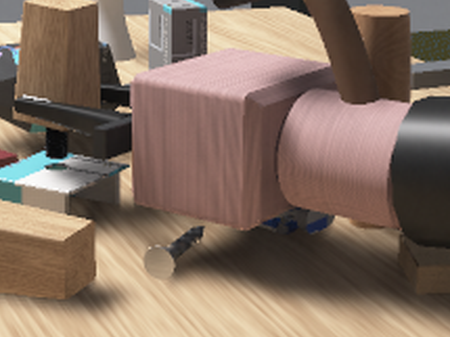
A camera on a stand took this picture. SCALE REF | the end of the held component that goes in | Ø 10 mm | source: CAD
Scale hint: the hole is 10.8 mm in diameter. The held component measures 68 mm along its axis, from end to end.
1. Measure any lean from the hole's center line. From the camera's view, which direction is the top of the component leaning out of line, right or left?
Right
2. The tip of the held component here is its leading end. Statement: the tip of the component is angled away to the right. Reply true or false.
false
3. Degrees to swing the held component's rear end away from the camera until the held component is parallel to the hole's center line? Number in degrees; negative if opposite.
3
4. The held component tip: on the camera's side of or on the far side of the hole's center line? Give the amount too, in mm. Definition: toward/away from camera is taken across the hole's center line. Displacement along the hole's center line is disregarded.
Can't tell exactly from this view: somewhere between 3.0 mm to the camera's side and 10.0 mm to the far side. I'd look again from closer, or from another side.
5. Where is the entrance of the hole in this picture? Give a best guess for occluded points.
(57, 166)
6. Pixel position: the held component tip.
(56, 155)
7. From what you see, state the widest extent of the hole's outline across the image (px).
25 px
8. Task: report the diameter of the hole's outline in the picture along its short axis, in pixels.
7 px
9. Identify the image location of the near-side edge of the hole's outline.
(57, 170)
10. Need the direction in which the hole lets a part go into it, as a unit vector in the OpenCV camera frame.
[-0.02, 0.97, 0.25]
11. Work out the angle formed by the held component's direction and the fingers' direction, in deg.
86°
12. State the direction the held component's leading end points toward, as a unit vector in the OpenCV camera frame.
[-0.08, 0.95, 0.30]
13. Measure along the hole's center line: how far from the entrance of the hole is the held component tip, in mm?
4.2 mm
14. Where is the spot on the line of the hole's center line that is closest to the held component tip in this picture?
(56, 157)
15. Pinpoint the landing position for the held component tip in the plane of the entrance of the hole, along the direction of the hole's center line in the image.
(56, 165)
